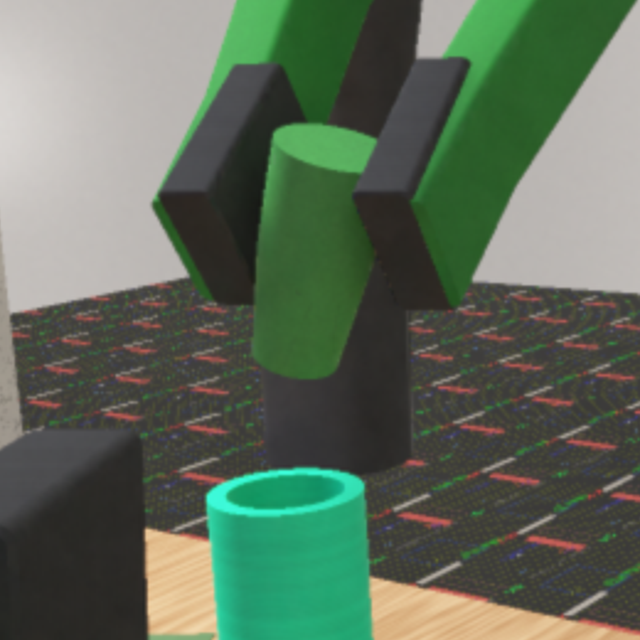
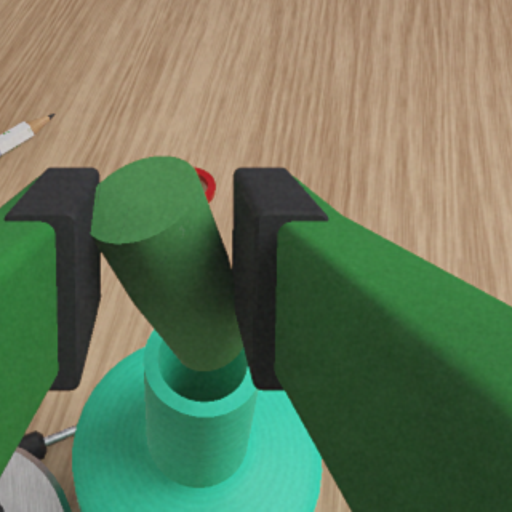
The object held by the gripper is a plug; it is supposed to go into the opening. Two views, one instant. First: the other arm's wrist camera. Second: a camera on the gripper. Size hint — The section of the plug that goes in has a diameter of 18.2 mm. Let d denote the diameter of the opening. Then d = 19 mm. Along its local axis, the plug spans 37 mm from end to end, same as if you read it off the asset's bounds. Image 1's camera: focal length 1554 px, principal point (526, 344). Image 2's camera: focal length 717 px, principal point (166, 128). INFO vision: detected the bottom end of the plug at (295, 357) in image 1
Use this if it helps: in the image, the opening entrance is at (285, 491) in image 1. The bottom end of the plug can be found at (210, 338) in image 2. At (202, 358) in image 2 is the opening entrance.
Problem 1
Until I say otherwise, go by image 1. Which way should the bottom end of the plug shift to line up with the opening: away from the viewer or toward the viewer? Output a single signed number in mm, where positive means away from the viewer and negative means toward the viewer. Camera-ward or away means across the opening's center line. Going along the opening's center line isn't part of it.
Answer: -6

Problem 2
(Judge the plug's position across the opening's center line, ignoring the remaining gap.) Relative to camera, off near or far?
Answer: Far

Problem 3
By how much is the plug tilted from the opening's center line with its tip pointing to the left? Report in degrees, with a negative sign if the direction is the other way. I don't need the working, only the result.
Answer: 13

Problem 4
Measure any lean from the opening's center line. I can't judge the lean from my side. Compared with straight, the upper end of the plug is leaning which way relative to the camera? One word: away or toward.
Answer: toward

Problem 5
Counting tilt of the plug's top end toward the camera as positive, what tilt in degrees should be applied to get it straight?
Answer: -16°
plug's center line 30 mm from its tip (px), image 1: (328, 187)
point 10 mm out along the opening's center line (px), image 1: (281, 430)
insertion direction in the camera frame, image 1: [0.04, 0.98, 0.20]
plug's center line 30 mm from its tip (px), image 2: (154, 226)
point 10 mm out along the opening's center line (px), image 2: (204, 333)
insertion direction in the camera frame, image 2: [0.00, 0.72, 0.69]
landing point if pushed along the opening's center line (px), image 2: (206, 390)
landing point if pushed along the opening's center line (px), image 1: (303, 478)
